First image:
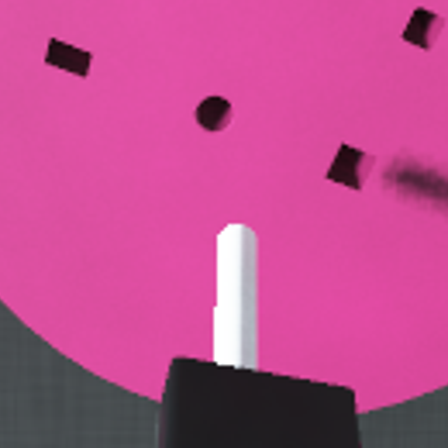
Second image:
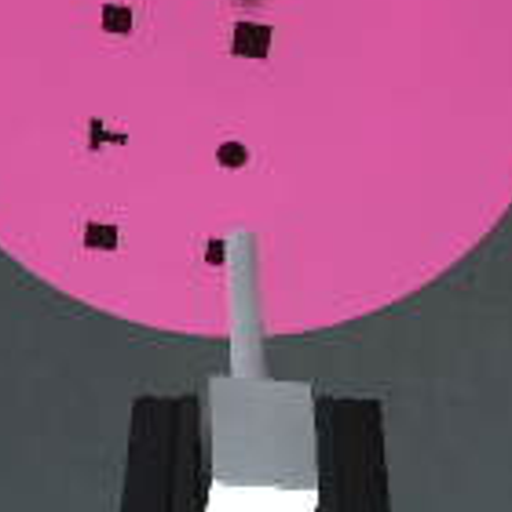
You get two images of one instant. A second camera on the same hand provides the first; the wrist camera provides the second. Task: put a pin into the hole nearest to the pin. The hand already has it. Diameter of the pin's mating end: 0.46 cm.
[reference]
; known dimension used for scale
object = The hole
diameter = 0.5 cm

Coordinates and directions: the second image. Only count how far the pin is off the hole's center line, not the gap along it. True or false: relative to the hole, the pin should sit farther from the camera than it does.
True
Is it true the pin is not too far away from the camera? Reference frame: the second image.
Yes
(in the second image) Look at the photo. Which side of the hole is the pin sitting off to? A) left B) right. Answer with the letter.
B
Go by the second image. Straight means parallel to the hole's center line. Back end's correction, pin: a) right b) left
b
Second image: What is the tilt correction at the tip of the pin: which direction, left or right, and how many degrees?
Right, 3.4°
